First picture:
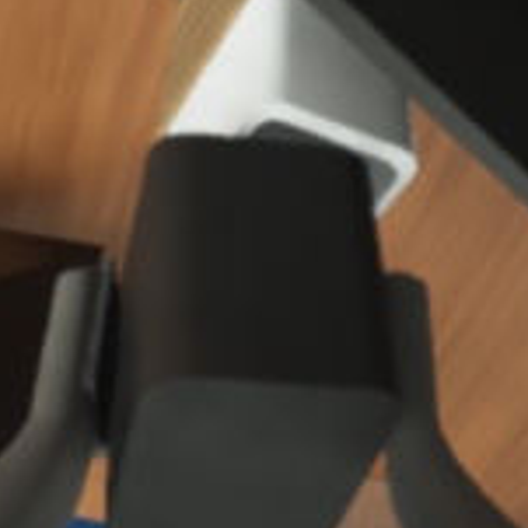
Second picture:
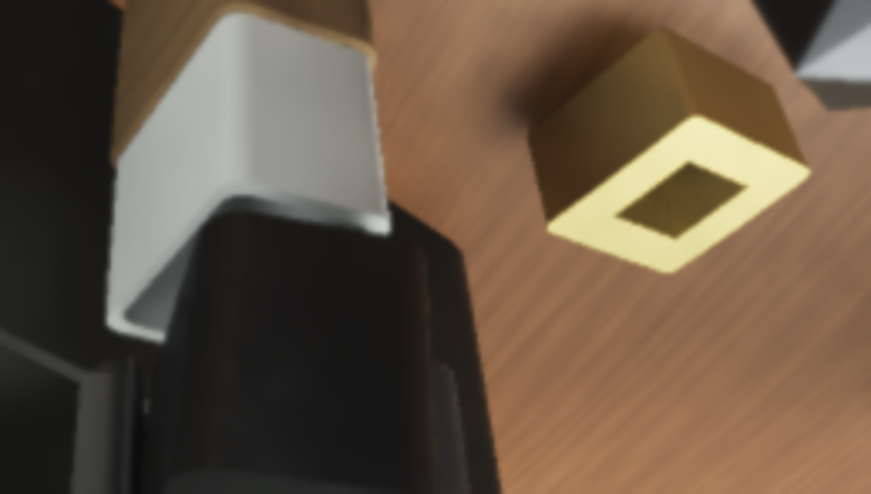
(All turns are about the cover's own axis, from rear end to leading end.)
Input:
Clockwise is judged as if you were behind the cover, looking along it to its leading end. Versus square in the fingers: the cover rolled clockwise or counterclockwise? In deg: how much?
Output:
Clockwise, 13.4°
